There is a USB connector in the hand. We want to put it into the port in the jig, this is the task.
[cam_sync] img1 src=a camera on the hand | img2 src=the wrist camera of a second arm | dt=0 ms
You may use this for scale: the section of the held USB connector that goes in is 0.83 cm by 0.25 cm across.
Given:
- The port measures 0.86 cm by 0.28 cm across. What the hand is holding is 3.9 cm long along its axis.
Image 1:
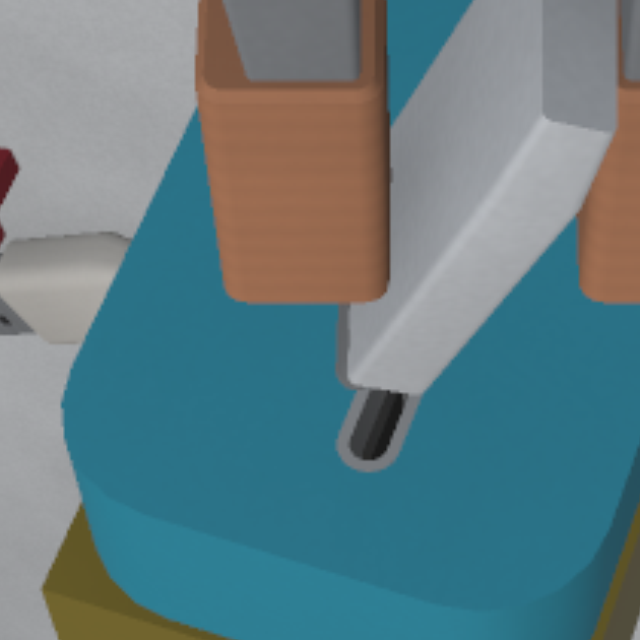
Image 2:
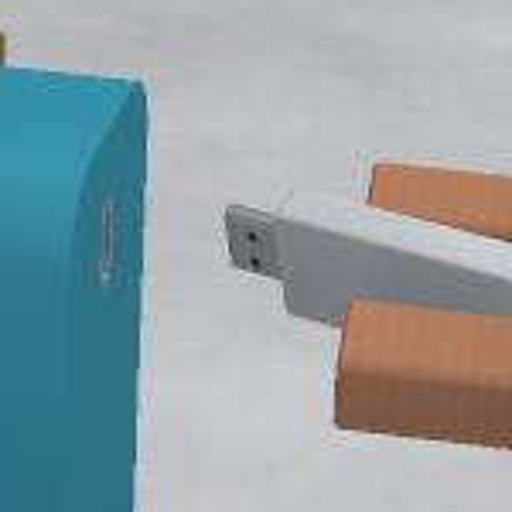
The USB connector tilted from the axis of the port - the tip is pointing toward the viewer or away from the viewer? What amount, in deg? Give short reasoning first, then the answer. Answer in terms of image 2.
If it were straight, the USB connector would be seen about 83° from end-on
It's seen about 64° from end-on
Its rear end leans 83 - 64 = 19° toward the viewer, so its tip points away from the viewer
=> Away, 19 degrees
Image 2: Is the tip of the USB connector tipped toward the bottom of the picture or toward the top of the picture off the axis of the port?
Up
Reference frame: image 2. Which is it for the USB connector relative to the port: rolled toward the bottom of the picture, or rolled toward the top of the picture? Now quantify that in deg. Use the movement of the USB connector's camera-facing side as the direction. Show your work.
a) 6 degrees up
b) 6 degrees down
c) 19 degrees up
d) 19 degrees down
Across its tip, its midline runs from (226, 242) to (237, 227)
Matched to the port, that would run from (226, 238) to (237, 231)
So it's rolled about 19° toward the bottom of the picture
=> d
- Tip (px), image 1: (354, 334)
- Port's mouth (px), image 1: (382, 410)
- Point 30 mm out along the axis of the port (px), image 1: (372, 155)
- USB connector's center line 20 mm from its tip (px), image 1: (456, 195)
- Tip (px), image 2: (232, 234)
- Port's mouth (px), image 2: (106, 245)
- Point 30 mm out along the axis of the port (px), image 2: (383, 277)
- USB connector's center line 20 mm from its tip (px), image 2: (400, 281)
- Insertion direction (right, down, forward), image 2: [-0.99, -0.12, 0.07]
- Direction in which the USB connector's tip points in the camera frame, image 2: [-0.89, -0.26, 0.38]
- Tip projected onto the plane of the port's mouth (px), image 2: (108, 220)
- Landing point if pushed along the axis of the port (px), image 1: (359, 436)
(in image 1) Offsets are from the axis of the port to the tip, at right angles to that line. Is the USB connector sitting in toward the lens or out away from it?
in
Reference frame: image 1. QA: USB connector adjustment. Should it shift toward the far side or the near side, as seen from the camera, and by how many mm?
Far side, 2.0 mm
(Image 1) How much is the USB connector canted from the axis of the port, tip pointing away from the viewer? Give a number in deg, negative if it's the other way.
8
